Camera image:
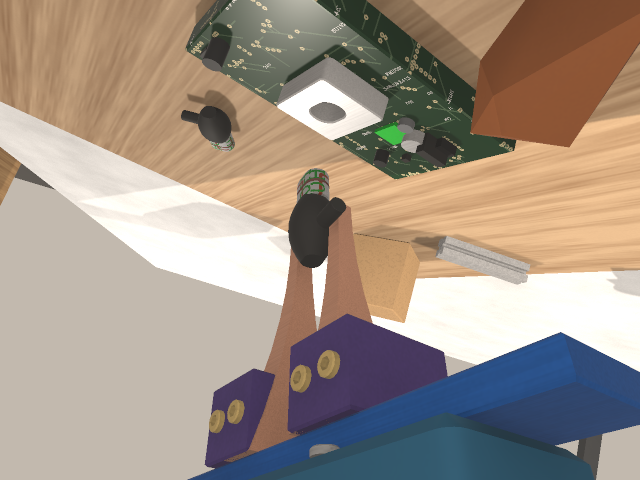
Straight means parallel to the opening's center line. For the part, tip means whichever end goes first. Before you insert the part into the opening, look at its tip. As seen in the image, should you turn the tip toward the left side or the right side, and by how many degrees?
The right side, 12 degrees
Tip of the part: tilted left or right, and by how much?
Left by 12°
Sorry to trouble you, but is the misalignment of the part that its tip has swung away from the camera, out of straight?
Yes
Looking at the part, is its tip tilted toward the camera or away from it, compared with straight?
away
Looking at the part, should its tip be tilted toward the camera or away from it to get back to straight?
toward
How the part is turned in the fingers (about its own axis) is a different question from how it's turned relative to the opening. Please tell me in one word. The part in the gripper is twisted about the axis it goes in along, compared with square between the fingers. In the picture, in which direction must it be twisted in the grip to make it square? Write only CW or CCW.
CW
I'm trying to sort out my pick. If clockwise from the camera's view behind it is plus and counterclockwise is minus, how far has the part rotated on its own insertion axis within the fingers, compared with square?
-9°
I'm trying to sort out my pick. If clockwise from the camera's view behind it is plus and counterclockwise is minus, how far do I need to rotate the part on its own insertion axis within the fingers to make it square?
9°
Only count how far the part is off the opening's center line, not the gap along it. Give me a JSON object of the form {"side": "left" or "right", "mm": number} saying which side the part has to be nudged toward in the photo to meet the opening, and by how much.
{"side": "left", "mm": 2}
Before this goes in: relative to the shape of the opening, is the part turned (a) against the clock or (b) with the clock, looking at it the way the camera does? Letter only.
a
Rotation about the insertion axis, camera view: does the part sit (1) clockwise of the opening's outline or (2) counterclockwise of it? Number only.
2
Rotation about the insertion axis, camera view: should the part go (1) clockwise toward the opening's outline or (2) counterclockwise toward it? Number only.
1
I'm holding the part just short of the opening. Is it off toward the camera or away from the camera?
It's off toward the camera.
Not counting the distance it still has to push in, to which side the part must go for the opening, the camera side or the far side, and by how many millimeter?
To the far side, 4 mm.
